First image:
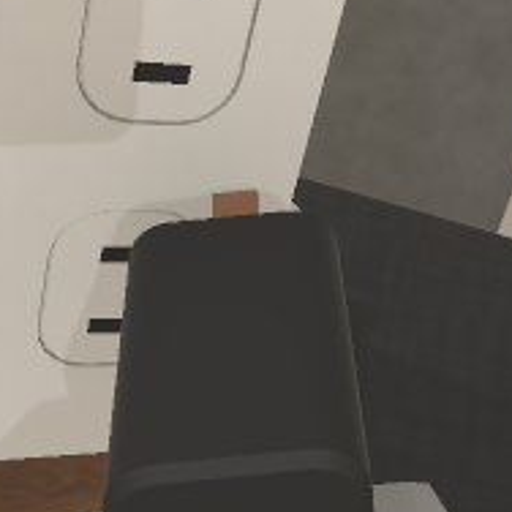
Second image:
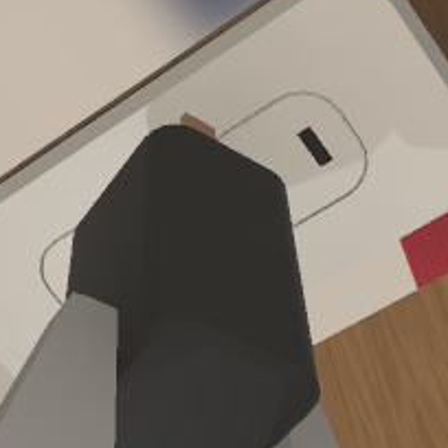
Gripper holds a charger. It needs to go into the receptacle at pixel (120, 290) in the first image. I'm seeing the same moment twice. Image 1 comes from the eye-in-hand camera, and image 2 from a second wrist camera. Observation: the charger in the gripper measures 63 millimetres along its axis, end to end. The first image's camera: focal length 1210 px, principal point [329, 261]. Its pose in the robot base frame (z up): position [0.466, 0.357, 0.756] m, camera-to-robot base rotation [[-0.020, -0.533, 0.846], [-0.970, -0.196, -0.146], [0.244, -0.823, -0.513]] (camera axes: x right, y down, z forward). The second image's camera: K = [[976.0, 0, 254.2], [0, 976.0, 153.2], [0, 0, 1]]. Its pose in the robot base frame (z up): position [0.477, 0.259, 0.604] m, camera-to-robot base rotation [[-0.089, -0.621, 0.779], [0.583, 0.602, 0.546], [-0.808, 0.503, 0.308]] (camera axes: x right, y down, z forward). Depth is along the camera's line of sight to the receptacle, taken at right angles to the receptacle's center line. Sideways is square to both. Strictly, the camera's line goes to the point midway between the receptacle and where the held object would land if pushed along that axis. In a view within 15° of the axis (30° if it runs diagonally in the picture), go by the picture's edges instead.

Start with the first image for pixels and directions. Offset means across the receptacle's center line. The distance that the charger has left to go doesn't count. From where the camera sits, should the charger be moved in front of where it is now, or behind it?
behind

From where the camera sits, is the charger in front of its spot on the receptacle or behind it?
in front

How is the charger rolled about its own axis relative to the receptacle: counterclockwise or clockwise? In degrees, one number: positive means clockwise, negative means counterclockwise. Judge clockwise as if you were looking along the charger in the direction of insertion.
-18

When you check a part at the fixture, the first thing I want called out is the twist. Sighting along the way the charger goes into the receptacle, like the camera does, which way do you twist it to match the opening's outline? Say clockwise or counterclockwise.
clockwise

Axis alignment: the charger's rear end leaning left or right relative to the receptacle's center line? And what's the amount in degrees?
left, 15°

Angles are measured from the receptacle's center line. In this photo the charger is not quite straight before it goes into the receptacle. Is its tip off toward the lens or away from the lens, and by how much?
Away from the lens, 8°

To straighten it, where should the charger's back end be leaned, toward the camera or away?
It should be leaned away from the camera.
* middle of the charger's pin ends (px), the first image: [240, 232]
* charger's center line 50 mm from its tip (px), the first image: [246, 486]
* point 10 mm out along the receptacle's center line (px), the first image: [137, 333]
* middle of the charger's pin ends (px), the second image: [178, 147]
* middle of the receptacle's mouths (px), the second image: [286, 164]
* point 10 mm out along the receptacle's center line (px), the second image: [280, 186]
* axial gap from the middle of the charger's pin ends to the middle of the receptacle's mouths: 4.3 mm
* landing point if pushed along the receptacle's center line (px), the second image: [182, 138]
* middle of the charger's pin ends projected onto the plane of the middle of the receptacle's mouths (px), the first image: [231, 216]
